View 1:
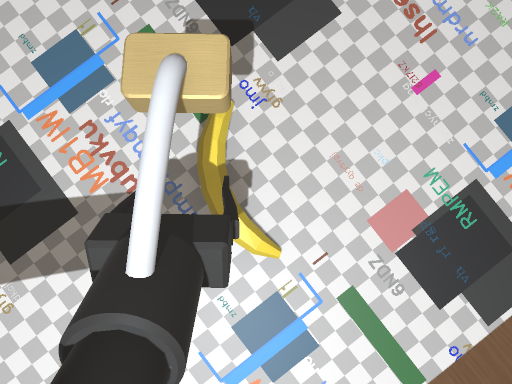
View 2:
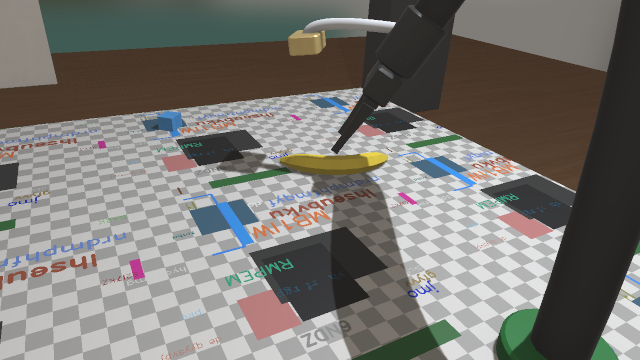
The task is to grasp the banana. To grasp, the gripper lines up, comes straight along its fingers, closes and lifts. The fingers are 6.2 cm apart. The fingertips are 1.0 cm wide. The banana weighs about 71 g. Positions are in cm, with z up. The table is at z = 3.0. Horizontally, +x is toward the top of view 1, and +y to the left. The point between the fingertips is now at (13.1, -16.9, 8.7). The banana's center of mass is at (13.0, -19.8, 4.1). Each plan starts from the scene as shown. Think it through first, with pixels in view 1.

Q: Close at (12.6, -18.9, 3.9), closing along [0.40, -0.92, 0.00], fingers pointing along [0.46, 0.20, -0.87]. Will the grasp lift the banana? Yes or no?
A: Open fingertips: (188, 201) and (244, 176)
Their height above the table: 0.9 cm
Way in: clear.
The fingers overlap it by 2.1 cm from their tips.
Width at the pads: 2.8 cm
Once gripped, the pads press on it about 5° from head-on.
Weight: about 71 g
Center of mass: (225, 185)
The pads can hold that.
Answer: Yes

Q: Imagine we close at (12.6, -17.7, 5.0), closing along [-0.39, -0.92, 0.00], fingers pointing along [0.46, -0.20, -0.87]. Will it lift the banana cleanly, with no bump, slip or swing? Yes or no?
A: Open fingertips: (175, 175) and (232, 200)
Their height above the table: 2.0 cm
Way in: a finger hits the banana at (229, 208).
Answer: No

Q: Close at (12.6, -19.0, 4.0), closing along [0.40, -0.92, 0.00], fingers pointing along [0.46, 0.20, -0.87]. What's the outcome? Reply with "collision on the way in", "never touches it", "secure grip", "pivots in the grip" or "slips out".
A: Open fingertips: (189, 201) and (245, 177)
Their height above the table: 1.0 cm
Way in: clear.
The fingers overlap it by 2.1 cm from their tips.
Width at the pads: 2.8 cm
Once gripped, the pads press on it about 5° from head-on.
Weight: about 71 g
Center of mass: (225, 185)
The pads can hold that.
Answer: secure grip

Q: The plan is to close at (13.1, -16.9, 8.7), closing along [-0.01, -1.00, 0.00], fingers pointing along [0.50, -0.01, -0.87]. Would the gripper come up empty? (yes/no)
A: Open fingertips: (155, 179) and (224, 180)
Their height above the table: 5.7 cm
Way in: clear.
Between the pads: nothing. They close 3.4 cm short of it.
Answer: yes
